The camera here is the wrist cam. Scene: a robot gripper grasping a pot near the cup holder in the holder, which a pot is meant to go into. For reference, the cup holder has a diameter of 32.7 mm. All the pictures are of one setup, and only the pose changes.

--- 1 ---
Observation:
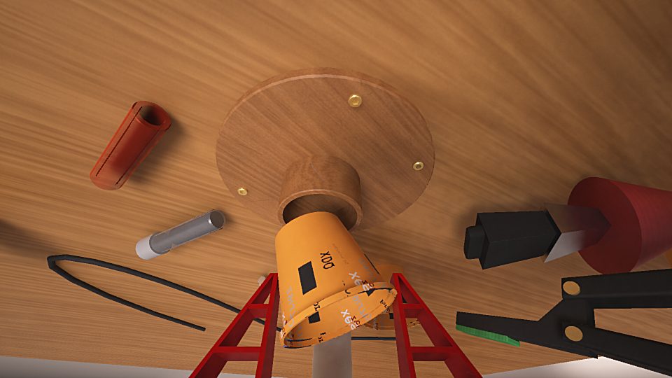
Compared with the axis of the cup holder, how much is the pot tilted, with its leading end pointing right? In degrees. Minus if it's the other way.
-21.4

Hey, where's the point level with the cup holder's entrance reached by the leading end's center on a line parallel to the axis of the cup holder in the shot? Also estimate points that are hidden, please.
(309, 222)

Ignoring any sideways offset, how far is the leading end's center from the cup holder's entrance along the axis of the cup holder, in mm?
6.2 mm

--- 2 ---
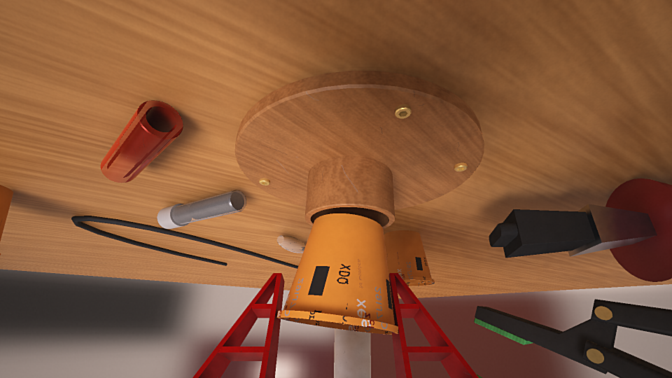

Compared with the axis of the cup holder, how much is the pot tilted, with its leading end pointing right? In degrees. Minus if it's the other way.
5.3

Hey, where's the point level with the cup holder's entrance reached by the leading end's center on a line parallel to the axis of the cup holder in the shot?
(348, 223)

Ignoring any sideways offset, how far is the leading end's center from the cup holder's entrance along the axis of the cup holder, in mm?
2.2 mm
